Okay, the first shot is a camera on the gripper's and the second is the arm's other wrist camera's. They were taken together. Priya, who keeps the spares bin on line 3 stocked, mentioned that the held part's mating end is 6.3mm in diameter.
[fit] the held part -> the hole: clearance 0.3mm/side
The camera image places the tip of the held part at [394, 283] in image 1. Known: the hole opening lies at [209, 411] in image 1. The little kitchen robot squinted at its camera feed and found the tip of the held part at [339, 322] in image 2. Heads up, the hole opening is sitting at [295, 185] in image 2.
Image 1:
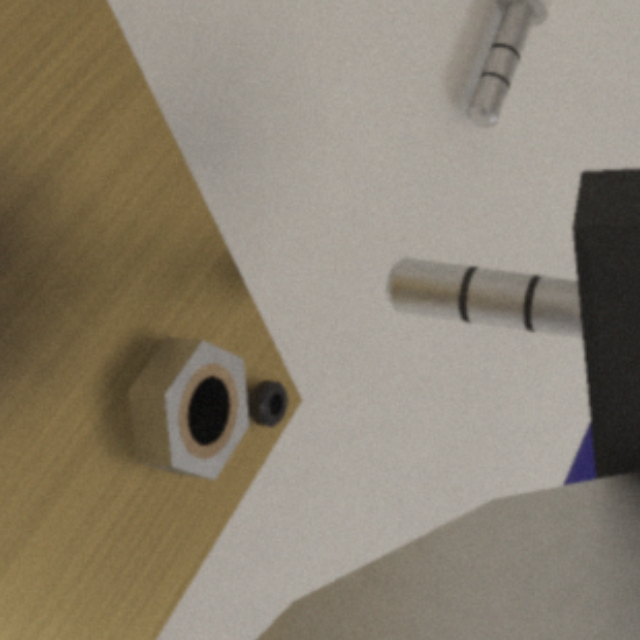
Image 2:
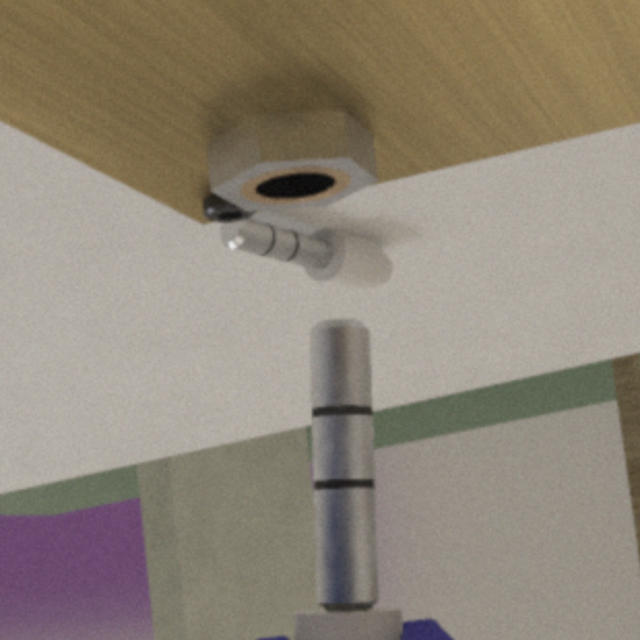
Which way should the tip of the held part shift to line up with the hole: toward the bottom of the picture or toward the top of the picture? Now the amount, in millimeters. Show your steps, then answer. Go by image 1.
Tip at [394, 283], hole at [209, 411]
Gap along the axis ≈ 5.9 mm
Pushed straight in, it lands at [349, 279]
Its miss has a component of 144.3 px toward the top of the picture
Scale that way ≈ 9.37 px/mm
Offset = 144.3 / 9.37 = 15.4 mm
=> 15.4 mm down
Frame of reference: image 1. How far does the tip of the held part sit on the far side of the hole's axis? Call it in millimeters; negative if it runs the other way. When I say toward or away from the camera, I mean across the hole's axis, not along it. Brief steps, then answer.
Image 1: tip at [394, 283], hole at [209, 411]
Image 2: tip at [339, 322], hole at [295, 185]
Let g be the gap along the axis, d the offset away from image 1's camera, and s the offset downward in image 1
s ≈ -15.4 mm
In image 1 it looks 17.8 mm out along the axis: 0.82 g + 0.57 d + 0.04 s = 17.8
In image 2 it looks 2.9 mm across the axis (right is positive): -0.45 d - 0.89 s = 2.9
Solving: g = 5.8 mm, d = 24.0 mm
=> +24.0
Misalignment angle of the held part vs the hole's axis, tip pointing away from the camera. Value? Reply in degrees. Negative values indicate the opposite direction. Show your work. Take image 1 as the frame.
Tip at [394, 283]
20 mm back along its center line: [562, 307]
If it were straight, that would be at [557, 298]
The difference has a component of 6.9 px further from the camera
At about 3.46 px/mm, that's 6.9 / 3.46 = 2.0 mm
Its tail end leans asin(2.0 / 20) = 6° that way, so its tip points nearer to the camera
=> -6
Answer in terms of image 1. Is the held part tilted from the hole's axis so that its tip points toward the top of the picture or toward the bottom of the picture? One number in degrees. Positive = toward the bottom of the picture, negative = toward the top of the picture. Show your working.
Tip at [394, 283]
20 mm back along its center line: [562, 307]
If it were straight, that would be at [557, 298]
The difference has a component of 7.8 px toward the bottom of the picture
At about 9.07 px/mm, that's 7.8 / 9.07 = 0.9 mm
Its tail end leans asin(0.9 / 20) = 3° that way, so its tip points toward the top of the picture
=> -3
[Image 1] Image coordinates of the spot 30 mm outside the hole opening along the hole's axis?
[485, 444]
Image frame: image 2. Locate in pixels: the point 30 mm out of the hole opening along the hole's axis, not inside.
[335, 534]
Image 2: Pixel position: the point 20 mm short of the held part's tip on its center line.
[345, 513]
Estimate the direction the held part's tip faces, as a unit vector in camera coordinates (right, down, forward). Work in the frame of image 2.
[-0.03, -1.00, 0.05]
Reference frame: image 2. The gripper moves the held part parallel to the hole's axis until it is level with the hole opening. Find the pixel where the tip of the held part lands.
[332, 267]
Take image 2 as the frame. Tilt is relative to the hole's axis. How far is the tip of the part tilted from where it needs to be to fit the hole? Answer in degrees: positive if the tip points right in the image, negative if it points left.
+5°
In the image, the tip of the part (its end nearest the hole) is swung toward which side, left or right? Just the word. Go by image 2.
right
